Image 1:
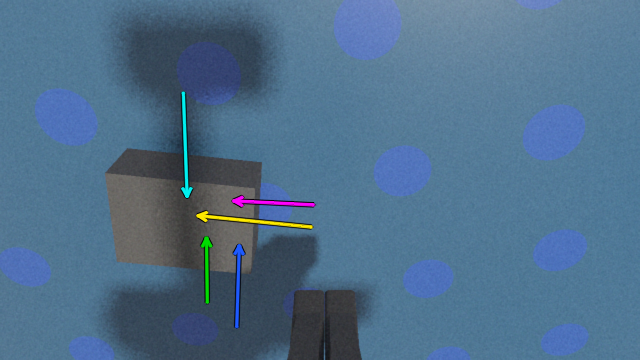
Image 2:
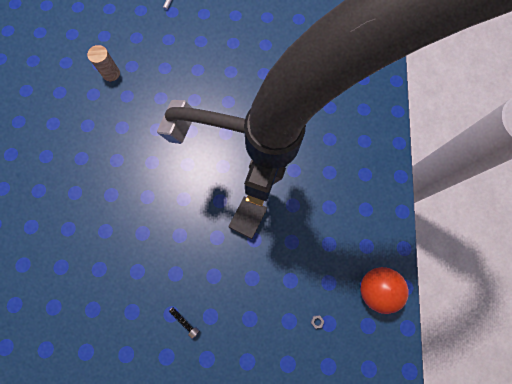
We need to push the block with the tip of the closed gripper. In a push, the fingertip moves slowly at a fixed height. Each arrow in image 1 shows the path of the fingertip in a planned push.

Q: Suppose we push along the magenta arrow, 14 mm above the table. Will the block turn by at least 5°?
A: Yes.
